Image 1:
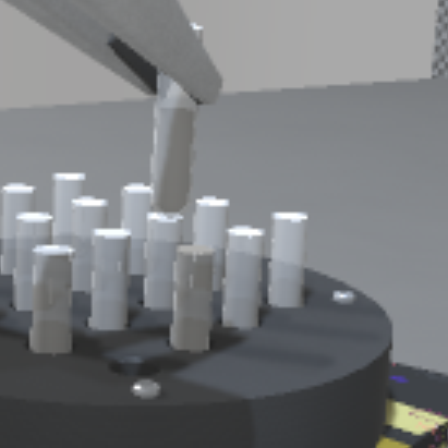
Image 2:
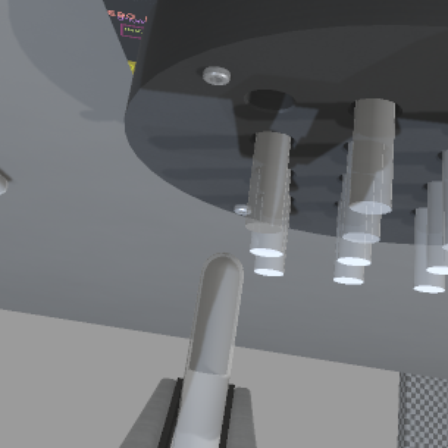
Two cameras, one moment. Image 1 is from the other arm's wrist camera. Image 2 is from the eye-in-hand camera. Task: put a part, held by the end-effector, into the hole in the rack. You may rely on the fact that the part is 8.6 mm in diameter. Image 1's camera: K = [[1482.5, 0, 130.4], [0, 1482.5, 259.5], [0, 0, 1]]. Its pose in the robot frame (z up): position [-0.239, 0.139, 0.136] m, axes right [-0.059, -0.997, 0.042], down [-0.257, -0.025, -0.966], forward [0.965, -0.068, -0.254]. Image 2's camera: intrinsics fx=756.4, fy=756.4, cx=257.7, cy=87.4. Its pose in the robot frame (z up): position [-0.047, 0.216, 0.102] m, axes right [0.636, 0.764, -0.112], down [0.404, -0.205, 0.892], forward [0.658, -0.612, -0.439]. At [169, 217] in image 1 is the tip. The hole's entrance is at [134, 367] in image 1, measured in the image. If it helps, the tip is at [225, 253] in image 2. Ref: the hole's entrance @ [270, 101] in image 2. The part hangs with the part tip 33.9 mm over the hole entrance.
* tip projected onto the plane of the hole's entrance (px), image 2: [245, 103]
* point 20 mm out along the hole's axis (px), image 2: [260, 187]
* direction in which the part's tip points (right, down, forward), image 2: [0.13, -0.89, 0.44]
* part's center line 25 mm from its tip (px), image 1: [177, 100]
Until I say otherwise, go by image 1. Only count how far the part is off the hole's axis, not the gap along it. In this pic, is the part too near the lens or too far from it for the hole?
Too near
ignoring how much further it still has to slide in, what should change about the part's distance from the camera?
make it farther
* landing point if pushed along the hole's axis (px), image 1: [162, 370]
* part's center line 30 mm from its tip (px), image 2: [201, 411]
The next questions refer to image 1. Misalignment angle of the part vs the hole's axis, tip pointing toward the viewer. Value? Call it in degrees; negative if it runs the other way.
-1
